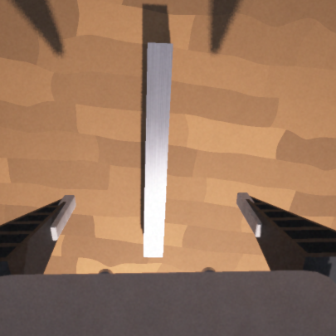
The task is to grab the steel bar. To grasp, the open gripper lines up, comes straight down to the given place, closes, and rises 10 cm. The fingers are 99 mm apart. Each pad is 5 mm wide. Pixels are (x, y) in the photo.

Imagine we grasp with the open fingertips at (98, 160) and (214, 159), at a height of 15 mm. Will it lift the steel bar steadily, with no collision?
Yes
